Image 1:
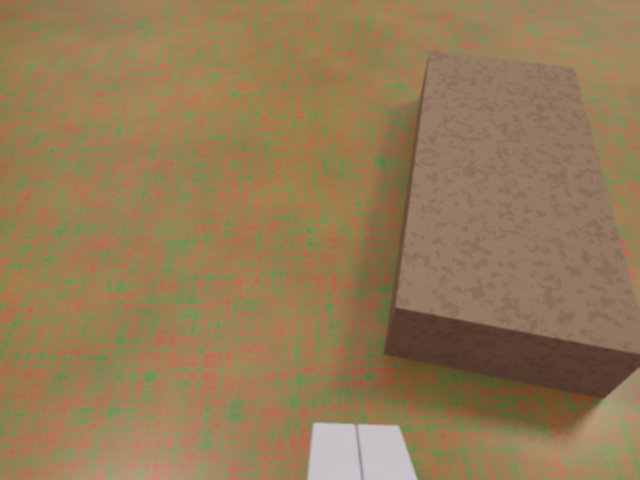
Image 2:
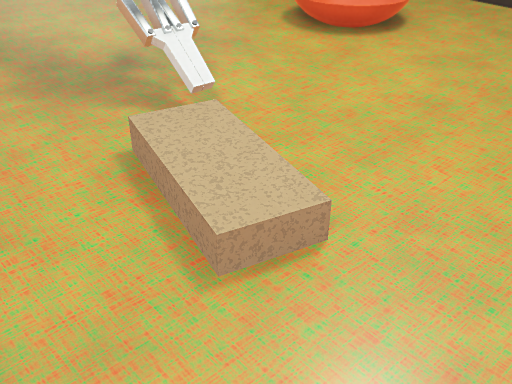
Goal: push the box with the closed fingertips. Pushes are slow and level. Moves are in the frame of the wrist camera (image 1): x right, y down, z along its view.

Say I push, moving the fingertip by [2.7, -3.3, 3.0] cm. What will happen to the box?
It slides along with almost no turn.

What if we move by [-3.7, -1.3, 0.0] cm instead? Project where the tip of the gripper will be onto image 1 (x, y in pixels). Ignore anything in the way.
[191, 386]

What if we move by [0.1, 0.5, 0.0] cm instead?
[358, 462]

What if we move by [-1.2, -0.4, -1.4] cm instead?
[301, 453]

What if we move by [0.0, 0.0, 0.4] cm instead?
[354, 435]

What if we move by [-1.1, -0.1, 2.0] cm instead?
[308, 408]
